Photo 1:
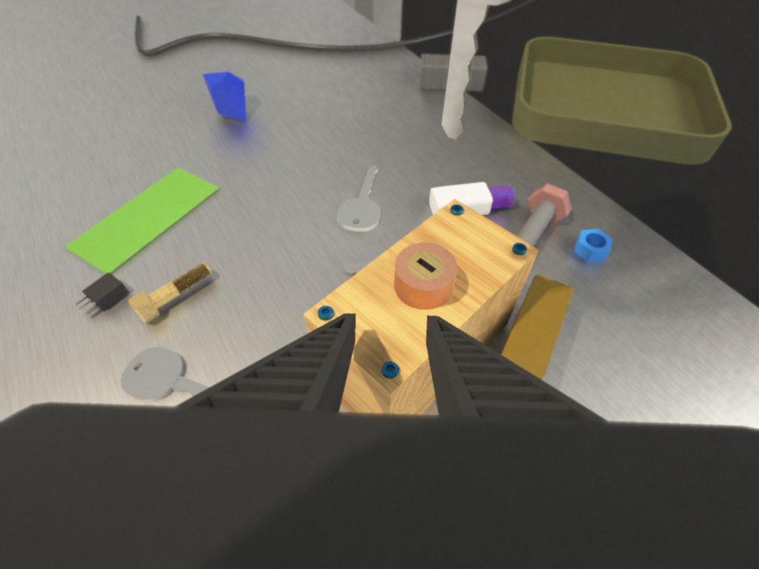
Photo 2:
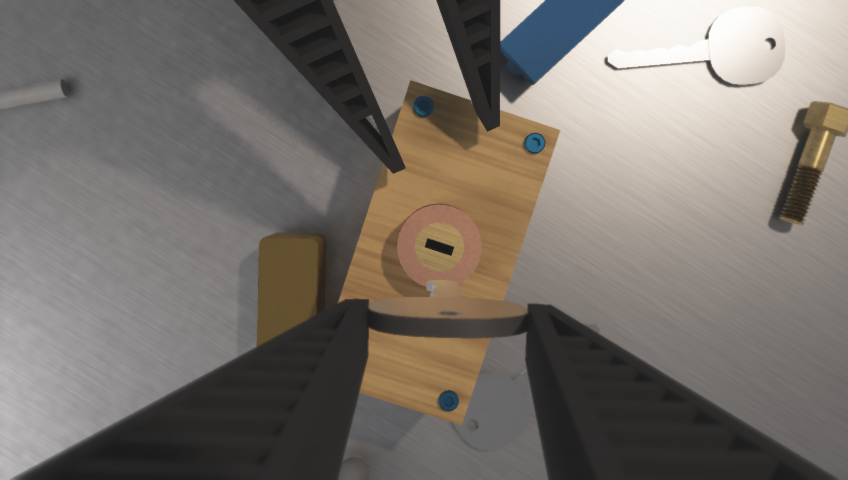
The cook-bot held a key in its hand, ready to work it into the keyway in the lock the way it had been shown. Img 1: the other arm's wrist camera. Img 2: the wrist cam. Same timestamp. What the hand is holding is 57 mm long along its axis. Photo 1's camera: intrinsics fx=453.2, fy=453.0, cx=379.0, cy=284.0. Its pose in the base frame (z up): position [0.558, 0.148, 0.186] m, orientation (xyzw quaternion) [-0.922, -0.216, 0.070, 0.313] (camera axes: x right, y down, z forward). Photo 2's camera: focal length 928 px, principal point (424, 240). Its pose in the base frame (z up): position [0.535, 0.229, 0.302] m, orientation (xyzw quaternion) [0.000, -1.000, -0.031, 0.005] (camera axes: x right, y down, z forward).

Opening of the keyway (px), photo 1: (426, 265)
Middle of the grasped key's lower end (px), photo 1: (453, 136)
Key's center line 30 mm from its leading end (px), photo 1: (472, 13)
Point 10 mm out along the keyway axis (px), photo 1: (428, 245)
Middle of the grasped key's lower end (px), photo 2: (439, 284)
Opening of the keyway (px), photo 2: (439, 247)
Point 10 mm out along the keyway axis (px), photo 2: (440, 249)
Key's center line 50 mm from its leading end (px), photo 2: (448, 321)
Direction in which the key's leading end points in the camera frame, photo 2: [-0.01, -0.06, 1.00]
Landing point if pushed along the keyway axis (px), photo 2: (434, 263)
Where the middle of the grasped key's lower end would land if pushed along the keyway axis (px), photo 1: (434, 258)
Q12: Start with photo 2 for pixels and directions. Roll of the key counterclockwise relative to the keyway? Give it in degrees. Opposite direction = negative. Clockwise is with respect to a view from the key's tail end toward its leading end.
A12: 17
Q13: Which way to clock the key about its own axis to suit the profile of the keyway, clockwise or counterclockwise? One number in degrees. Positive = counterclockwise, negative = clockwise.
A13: -17
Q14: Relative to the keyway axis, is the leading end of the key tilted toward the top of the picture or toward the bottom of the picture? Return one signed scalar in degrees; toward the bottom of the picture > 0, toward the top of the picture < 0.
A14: 0
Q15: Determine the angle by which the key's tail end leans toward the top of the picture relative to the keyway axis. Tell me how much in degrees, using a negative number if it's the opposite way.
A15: 0
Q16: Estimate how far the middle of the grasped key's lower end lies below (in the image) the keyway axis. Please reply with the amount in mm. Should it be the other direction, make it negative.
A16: 4
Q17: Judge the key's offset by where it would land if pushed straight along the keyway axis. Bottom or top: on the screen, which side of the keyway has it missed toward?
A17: bottom
